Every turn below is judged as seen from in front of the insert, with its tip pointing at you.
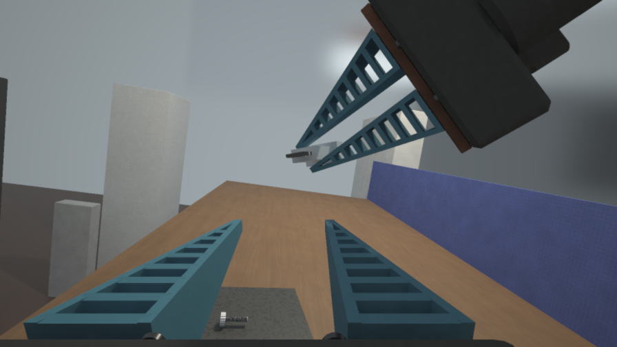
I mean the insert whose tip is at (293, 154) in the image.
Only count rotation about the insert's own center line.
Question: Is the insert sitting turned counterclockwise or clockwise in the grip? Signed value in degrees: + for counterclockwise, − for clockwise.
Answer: -25
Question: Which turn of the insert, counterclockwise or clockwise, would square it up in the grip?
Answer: counterclockwise
